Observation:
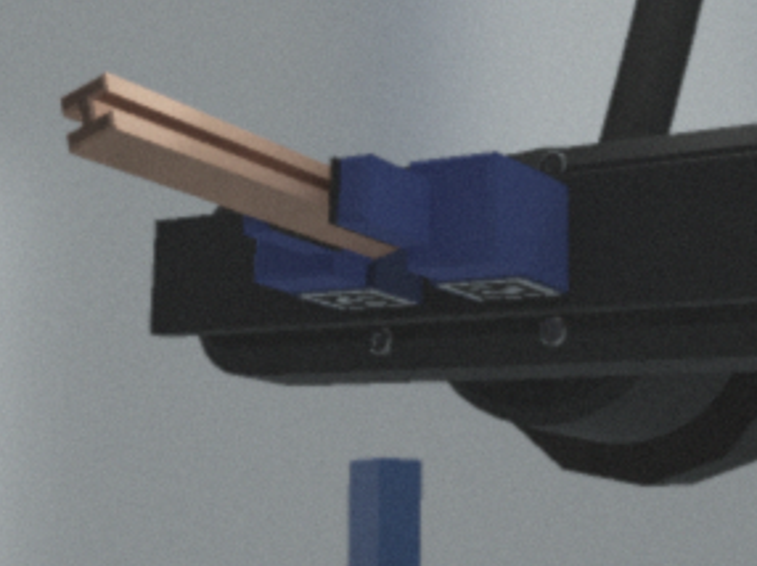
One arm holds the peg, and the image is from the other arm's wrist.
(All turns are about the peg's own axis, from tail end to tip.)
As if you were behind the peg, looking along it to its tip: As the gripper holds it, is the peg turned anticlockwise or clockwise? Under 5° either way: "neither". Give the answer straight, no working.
clockwise

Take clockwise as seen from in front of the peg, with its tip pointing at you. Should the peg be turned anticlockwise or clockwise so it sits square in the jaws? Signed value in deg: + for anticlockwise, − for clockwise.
-17.3

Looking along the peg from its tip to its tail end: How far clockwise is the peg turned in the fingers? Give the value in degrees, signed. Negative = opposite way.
-17.3

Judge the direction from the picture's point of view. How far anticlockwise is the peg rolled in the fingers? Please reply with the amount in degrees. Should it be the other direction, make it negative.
17.3

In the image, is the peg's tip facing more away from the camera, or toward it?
toward
